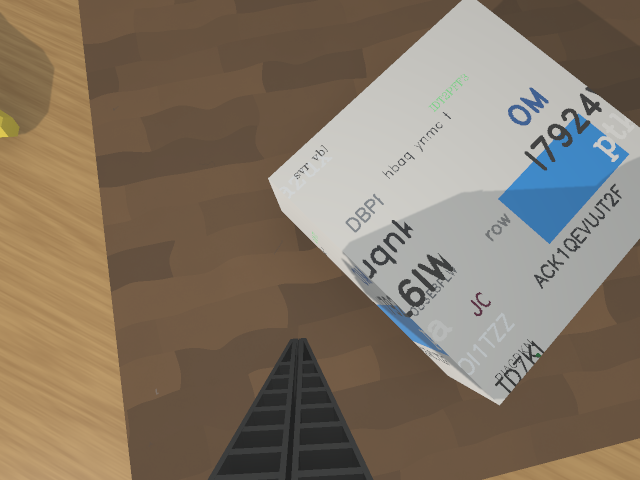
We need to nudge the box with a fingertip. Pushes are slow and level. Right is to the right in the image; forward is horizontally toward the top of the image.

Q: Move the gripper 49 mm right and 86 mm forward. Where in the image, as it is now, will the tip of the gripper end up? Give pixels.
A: (401, 169)

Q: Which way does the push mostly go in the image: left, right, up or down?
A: up

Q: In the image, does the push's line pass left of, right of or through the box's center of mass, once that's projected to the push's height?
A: Left of it

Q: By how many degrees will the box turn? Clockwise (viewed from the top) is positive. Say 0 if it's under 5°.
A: 23

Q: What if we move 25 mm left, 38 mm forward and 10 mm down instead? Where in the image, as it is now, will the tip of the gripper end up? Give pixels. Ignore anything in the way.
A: (250, 269)

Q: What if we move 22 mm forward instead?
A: (300, 304)

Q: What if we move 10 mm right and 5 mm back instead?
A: (322, 366)
